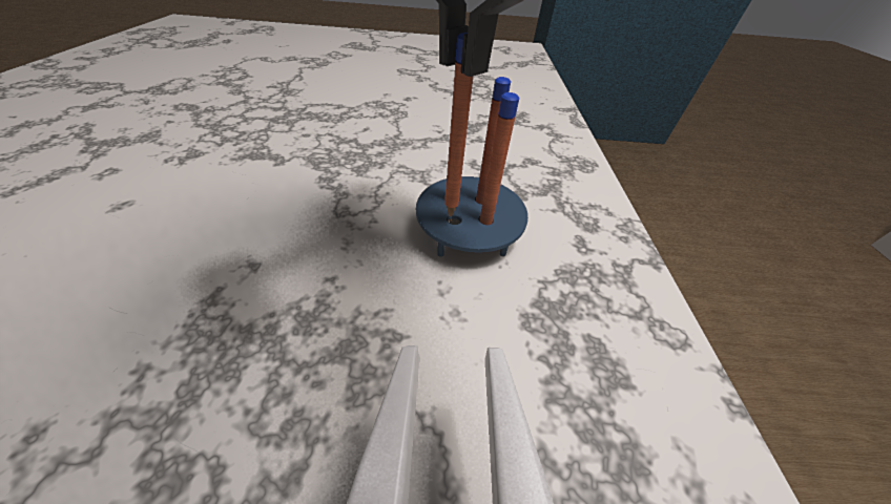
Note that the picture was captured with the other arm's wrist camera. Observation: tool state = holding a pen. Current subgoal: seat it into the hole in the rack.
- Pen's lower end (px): x=450, y=218
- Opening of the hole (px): x=454, y=219
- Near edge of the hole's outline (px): x=454, y=224
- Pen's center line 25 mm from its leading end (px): x=452, y=190
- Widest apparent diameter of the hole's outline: 14 px
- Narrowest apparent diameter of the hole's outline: 9 px
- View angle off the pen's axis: 49°
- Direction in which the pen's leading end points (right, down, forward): [-0.06, 0.68, 0.73]
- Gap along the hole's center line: 2 mm
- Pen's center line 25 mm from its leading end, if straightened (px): x=452, y=190
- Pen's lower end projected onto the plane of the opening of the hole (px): x=450, y=220

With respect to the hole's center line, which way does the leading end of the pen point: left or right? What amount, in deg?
0°

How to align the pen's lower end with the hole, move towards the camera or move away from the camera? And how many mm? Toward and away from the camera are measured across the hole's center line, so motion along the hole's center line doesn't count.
1 mm away
